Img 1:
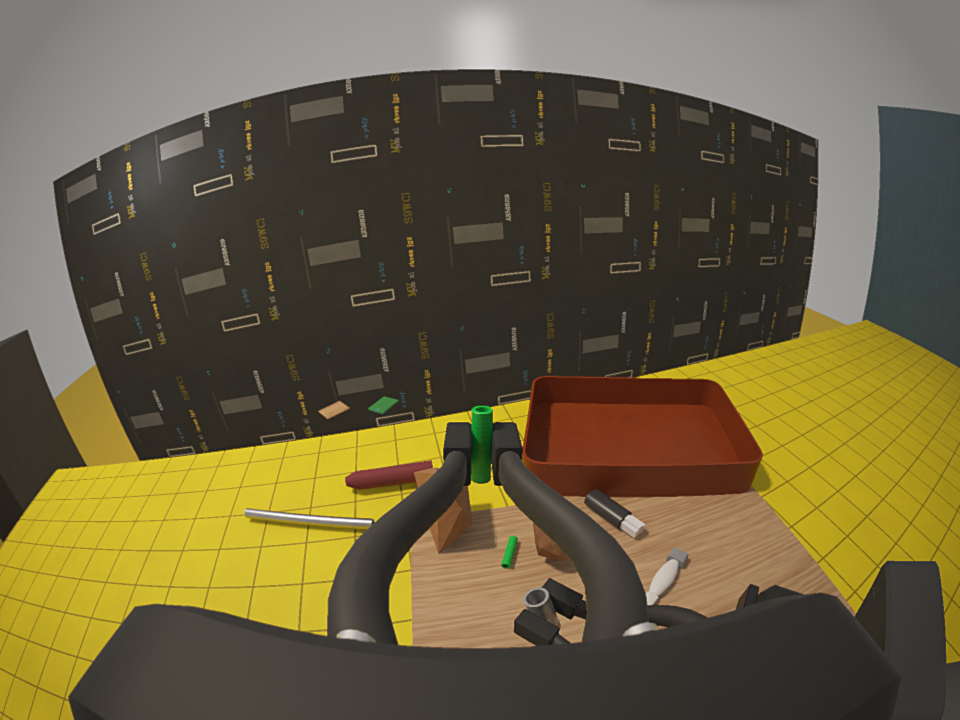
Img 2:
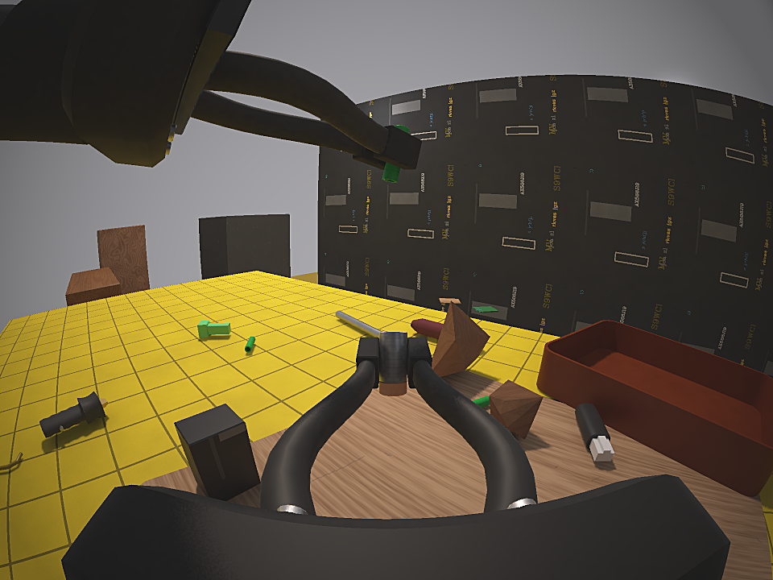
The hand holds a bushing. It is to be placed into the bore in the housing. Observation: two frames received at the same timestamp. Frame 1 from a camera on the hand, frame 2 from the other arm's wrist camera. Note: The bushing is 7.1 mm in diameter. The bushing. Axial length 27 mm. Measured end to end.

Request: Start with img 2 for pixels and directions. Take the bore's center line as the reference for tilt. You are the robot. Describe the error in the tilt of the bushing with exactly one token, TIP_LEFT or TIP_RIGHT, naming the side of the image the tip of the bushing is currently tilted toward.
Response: TIP_LEFT
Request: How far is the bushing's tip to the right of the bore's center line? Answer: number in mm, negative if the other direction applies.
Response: -1.5
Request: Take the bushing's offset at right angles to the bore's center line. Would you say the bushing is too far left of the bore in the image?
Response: Yes
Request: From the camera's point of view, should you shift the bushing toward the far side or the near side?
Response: The near side
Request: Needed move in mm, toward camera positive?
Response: 1.1 mm
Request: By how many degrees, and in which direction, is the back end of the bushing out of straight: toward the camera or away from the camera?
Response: 16.1°, toward the camera
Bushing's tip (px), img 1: x=480, y=478
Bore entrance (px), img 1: x=535, y=597
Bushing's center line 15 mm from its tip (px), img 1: x=481, y=441
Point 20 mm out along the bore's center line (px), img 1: x=523, y=568
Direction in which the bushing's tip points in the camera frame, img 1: [-0.01, 0.96, 0.26]
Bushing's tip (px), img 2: x=389, y=180
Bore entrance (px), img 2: x=393, y=332
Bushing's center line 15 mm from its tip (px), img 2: x=396, y=150
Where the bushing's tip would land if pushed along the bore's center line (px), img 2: x=389, y=332
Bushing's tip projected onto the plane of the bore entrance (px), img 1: x=532, y=598
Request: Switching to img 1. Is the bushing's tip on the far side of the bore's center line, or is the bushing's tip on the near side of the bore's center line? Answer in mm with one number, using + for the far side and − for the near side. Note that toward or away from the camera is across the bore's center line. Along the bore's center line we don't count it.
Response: 0.0
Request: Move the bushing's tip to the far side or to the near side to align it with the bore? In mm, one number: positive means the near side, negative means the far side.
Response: 0.0
